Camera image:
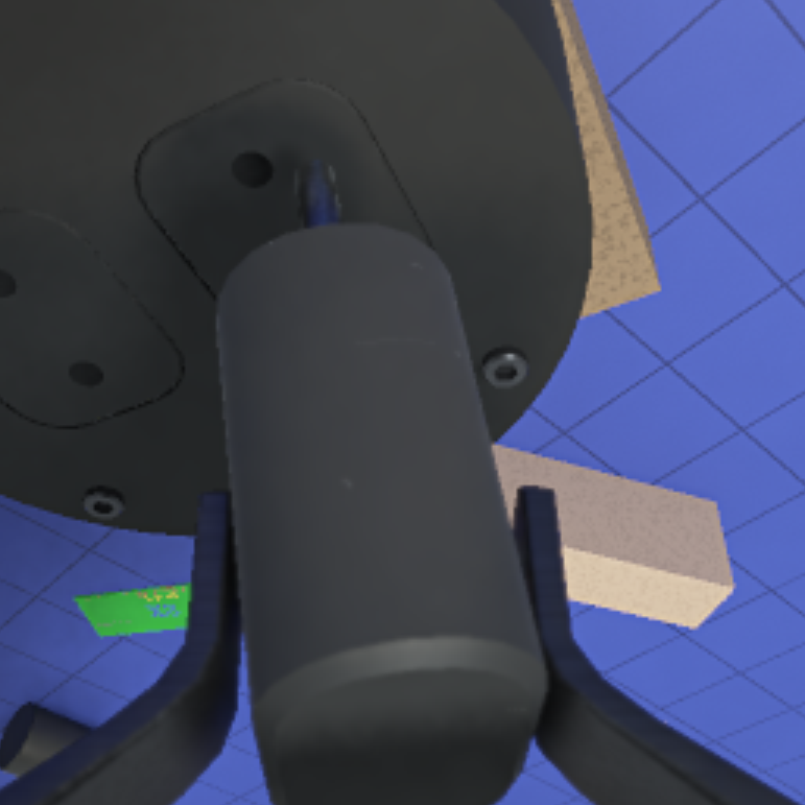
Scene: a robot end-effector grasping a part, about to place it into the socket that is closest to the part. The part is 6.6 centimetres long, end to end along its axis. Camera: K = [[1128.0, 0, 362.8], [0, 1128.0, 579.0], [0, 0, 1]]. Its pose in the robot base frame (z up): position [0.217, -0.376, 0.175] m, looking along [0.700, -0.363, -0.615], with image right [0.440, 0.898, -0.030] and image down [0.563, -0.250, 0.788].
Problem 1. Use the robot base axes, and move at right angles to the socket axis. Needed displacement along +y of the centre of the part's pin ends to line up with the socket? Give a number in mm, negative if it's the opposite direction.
-5.9

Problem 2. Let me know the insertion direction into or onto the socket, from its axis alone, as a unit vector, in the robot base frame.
[-0.07, 0.00, -1.00]

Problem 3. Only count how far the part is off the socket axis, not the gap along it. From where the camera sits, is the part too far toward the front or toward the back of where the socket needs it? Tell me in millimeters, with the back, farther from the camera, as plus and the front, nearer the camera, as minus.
-6.1 mm

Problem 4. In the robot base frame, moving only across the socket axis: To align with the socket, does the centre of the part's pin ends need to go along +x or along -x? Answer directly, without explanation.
+x

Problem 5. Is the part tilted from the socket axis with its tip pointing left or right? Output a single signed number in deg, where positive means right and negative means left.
-8

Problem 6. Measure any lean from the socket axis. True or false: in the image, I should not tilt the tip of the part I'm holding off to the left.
True

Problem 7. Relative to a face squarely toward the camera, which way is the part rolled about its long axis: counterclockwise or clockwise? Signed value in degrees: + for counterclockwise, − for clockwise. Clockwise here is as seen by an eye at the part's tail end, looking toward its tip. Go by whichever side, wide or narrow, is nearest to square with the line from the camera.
-4

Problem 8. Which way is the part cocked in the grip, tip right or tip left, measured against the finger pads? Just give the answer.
Left

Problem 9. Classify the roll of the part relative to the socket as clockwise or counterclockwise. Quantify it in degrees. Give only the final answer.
25° clockwise

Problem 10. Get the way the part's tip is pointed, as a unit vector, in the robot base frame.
[-0.17, -0.09, -0.98]

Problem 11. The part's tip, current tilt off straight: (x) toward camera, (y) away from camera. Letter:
x
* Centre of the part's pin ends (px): (317, 240)
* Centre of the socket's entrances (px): (291, 227)
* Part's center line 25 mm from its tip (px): (343, 403)
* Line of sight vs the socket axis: 39°
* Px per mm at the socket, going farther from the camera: 6.5
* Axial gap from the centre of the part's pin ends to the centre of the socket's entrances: 9.6 mm
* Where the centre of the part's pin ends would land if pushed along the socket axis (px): (319, 188)
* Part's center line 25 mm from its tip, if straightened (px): (312, 396)
